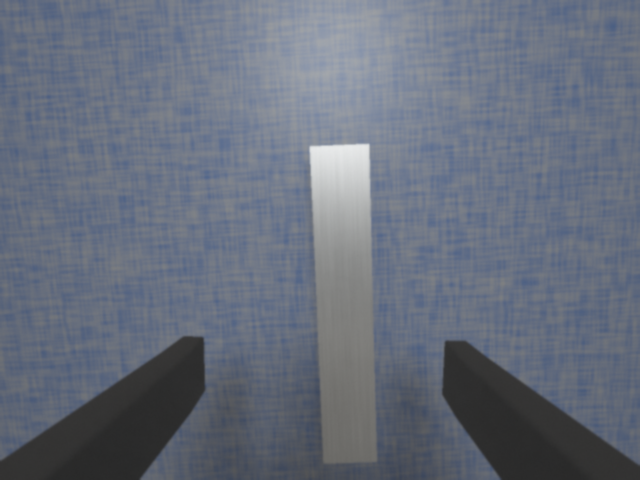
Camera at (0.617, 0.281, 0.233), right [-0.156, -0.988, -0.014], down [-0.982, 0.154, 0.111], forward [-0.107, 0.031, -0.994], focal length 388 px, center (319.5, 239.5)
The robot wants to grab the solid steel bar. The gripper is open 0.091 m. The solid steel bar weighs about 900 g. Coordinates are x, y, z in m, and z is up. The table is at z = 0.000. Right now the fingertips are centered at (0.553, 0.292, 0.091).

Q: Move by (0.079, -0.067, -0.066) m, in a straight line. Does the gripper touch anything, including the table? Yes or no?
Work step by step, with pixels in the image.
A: Path of the gripper's tip: (323, 366) to (427, 149)
Height above the table: 0.091 m to 0.025 m
Nothing is in the way.
Answer: No

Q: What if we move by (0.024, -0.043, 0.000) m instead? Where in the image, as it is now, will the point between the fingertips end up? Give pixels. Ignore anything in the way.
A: (426, 287)

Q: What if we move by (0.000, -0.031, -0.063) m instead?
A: (381, 307)
